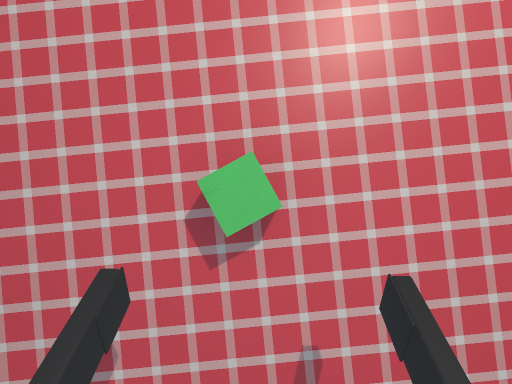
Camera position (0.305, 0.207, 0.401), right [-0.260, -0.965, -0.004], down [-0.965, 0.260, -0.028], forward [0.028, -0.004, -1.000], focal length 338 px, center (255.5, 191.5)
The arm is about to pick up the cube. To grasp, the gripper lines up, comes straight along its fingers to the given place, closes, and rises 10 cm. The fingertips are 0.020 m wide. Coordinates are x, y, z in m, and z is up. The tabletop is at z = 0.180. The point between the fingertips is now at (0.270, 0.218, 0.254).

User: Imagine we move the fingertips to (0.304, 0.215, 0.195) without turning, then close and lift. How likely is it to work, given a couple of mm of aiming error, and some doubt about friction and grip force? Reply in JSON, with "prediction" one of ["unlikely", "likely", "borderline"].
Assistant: {"prediction": "likely"}

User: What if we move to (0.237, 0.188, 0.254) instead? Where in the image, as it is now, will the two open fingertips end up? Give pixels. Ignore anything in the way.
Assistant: (212, 341) and (470, 347)

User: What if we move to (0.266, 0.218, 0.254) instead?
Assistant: (129, 293) and (385, 300)

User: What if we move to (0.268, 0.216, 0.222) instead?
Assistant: (154, 271) and (364, 277)

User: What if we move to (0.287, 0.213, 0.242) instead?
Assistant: (138, 240) and (373, 246)
